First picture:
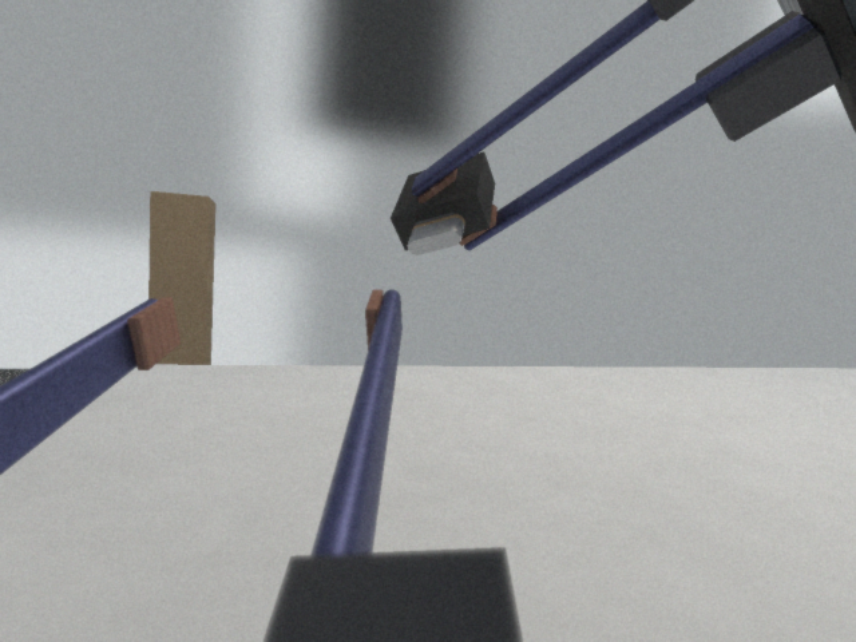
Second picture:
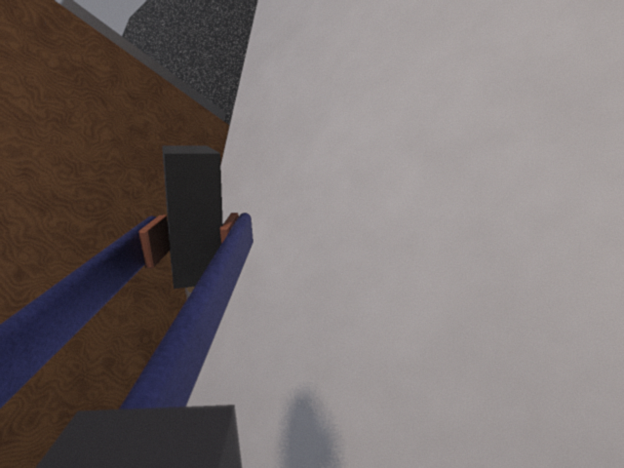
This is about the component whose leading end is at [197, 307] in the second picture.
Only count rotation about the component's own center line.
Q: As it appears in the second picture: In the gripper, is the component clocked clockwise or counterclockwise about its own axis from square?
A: counterclockwise
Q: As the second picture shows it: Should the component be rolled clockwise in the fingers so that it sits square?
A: yes
